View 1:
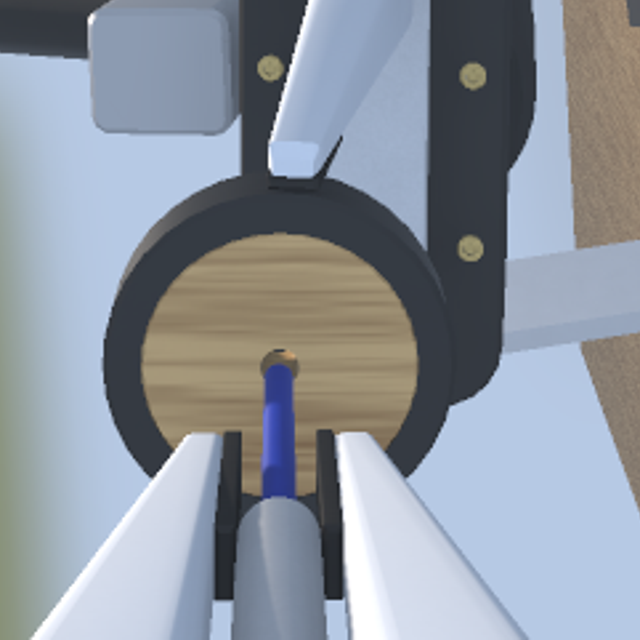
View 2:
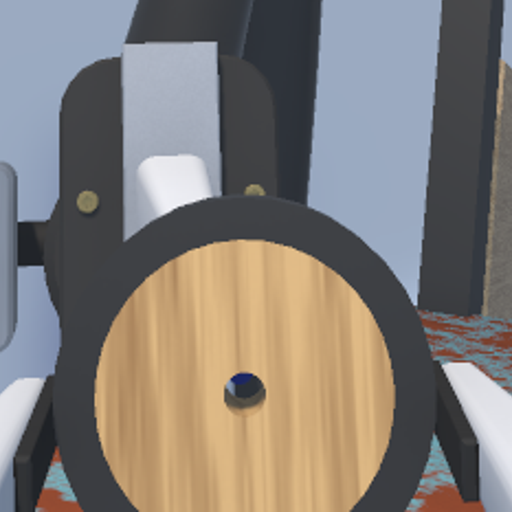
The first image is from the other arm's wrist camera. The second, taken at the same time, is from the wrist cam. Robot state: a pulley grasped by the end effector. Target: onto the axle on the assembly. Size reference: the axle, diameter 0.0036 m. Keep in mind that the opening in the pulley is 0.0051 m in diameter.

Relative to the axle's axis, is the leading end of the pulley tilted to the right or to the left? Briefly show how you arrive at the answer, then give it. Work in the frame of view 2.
Leading end at (244, 377)
10 mm back along its center line: (244, 394)
If it were straight, that would be at (254, 393)
The difference has a component of 9.8 px to the left
At about 8.26 px/mm, that's 9.8 / 8.26 = 1.2 mm
Its back end leans asin(1.2 / 10) = 7° that way, so its leading end points to the right
=> right
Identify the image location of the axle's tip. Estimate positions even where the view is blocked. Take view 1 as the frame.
(278, 376)
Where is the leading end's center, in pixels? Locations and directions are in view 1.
(279, 367)
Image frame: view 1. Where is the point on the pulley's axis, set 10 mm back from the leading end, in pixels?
(279, 335)
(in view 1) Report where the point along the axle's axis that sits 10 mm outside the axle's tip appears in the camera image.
(278, 351)
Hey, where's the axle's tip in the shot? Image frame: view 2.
(240, 371)
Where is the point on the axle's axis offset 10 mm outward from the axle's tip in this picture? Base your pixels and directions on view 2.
(250, 386)
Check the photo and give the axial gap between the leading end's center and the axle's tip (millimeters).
3.4 mm
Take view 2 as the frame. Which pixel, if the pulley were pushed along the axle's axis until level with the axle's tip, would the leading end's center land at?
(241, 372)
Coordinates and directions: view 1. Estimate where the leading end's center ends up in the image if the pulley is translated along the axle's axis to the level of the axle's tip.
(279, 376)
